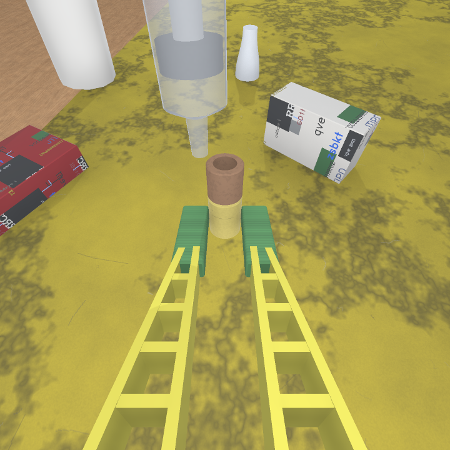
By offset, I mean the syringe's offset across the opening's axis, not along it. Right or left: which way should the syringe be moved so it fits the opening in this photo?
right
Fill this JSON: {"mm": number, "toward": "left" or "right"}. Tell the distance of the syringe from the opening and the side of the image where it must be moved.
{"mm": 7.5, "toward": "right"}
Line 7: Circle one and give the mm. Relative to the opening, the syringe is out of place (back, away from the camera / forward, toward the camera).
Forward, toward the camera, 2.1 mm
